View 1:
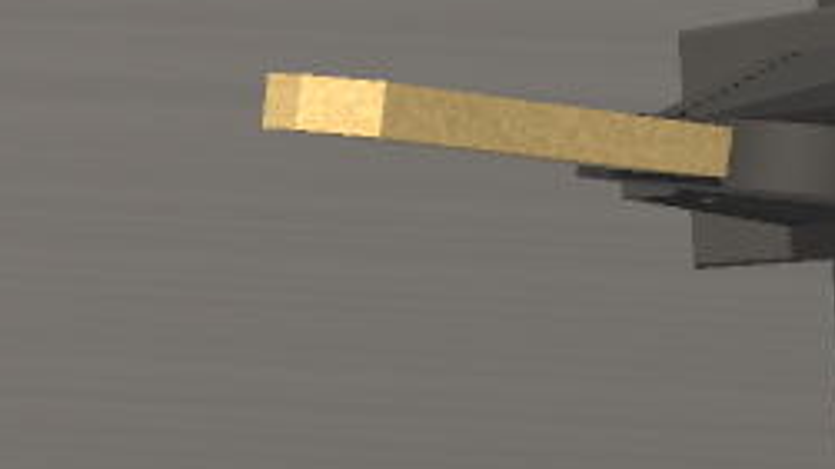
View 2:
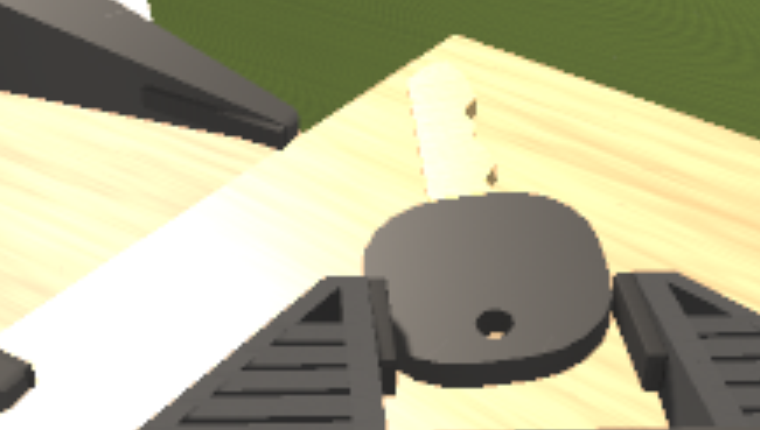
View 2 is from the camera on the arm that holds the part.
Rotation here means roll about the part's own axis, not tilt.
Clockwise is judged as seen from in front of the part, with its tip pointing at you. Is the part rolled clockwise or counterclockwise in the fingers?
Clockwise

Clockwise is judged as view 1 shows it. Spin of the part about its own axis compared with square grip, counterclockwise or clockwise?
Clockwise

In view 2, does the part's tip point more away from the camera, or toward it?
Away
